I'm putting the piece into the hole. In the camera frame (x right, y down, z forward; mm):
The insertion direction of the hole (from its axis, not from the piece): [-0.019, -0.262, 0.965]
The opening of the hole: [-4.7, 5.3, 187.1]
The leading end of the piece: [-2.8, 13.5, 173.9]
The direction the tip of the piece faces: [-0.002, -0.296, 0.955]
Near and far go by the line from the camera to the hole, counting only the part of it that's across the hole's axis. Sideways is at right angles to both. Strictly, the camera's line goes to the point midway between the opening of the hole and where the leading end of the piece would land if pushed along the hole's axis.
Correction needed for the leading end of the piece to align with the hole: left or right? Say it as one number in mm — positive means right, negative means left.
-1.7

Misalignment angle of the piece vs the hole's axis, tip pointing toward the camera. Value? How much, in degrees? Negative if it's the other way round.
2

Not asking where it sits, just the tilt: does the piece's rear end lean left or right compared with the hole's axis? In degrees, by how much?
1° left

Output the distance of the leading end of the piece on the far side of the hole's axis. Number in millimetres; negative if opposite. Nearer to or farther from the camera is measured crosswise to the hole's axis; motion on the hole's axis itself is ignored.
4.4
